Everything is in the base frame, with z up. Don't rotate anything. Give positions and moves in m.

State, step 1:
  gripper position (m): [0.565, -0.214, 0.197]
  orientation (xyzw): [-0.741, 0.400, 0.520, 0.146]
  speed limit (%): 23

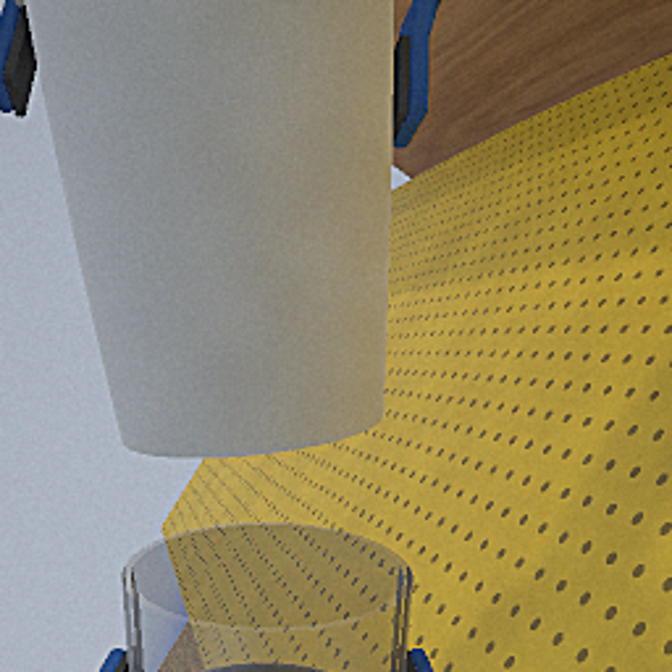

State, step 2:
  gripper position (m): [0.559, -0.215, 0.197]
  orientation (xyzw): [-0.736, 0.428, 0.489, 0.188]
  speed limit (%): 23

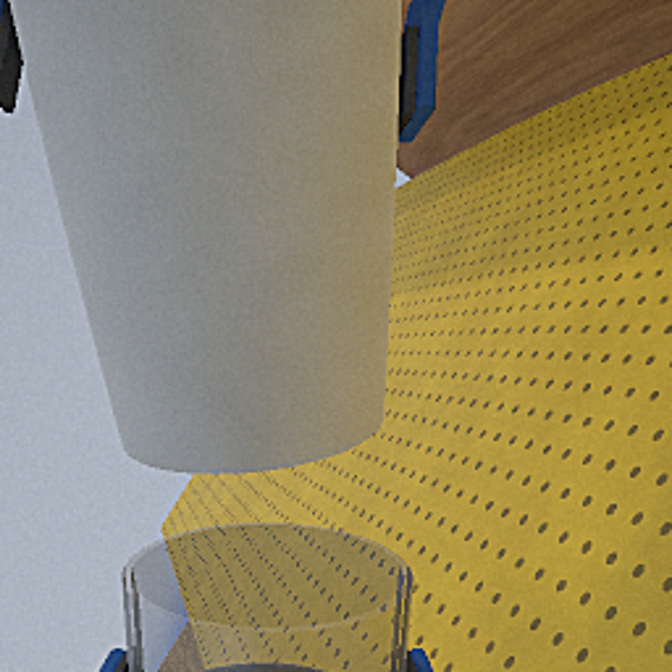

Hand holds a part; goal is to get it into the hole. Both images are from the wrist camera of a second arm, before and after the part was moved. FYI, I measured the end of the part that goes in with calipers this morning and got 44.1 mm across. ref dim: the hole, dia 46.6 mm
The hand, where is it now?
[0.559, -0.215, 0.197]
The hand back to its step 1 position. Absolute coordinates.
[0.565, -0.214, 0.197]
